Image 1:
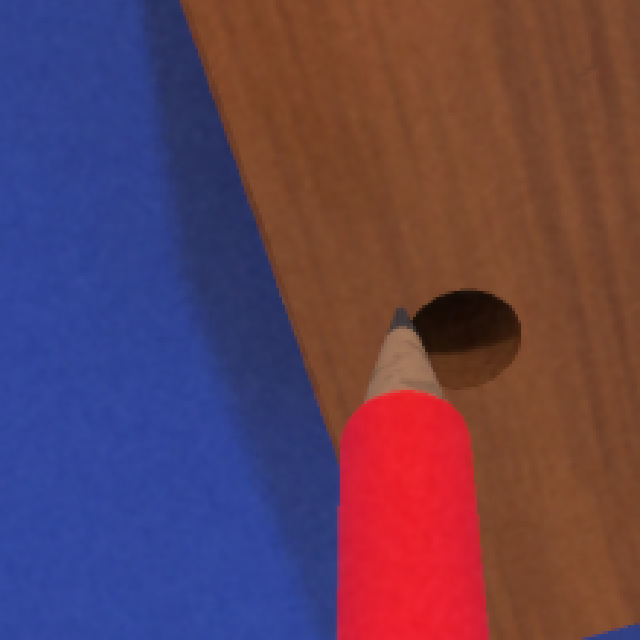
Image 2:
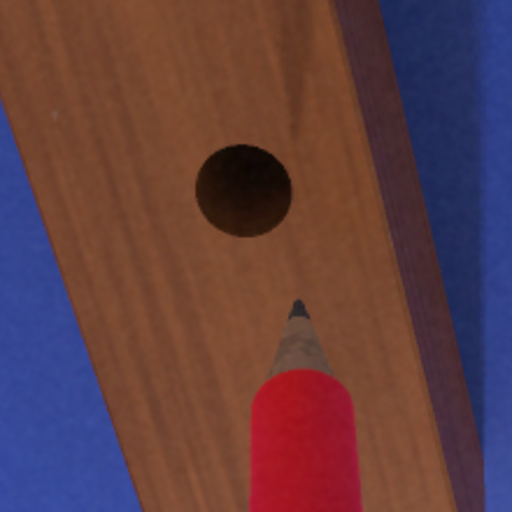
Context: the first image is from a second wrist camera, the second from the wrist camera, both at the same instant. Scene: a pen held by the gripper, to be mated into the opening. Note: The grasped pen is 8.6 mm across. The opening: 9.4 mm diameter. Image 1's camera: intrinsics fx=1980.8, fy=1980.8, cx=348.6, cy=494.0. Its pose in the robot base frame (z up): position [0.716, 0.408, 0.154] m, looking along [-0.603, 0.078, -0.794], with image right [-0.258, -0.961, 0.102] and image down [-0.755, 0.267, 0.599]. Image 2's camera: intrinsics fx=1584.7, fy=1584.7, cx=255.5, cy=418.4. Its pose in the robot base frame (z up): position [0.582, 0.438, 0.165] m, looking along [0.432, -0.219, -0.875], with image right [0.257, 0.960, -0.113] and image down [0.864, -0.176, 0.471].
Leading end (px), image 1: [401, 312]
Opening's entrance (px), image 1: [463, 340]
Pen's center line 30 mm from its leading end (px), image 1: [409, 540]
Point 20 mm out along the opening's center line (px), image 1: [504, 490]
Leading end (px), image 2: [298, 303]
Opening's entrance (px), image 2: [243, 191]
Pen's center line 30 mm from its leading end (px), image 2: [305, 489]
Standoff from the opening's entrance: 7.9 mm
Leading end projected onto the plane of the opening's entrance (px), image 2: [305, 270]
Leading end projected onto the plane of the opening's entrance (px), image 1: [388, 258]
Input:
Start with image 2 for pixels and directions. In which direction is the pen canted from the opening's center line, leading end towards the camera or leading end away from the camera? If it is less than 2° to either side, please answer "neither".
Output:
Towards
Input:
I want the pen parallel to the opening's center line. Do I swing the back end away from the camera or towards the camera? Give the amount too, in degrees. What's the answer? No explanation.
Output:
Towards, 3°
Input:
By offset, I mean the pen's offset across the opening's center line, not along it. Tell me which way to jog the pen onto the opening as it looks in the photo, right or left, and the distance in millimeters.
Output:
Left, 7.8 millimeters
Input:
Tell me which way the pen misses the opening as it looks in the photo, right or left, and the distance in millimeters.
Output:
Right, 7.8 millimeters
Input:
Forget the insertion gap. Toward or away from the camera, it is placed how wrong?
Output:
Too far away from the camera
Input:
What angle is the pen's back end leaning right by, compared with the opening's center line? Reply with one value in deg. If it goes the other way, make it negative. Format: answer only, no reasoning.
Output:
+7
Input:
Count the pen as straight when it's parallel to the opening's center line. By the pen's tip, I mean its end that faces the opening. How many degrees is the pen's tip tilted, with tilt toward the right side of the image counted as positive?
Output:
-7°
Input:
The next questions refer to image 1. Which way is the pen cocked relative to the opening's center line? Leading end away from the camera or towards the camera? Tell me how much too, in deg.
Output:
Away, 6°
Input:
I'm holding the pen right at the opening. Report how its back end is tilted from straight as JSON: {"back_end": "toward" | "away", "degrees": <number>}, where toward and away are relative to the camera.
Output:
{"back_end": "toward", "degrees": 6}
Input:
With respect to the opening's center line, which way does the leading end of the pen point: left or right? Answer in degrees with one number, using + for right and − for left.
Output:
+5
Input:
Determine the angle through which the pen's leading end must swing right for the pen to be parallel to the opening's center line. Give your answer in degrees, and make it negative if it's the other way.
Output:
-5
